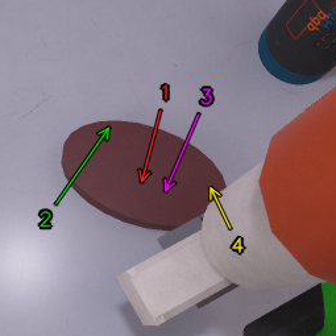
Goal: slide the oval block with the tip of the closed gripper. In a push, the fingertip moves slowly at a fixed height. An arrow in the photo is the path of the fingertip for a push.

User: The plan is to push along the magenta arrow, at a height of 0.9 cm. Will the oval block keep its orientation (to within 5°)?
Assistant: No.
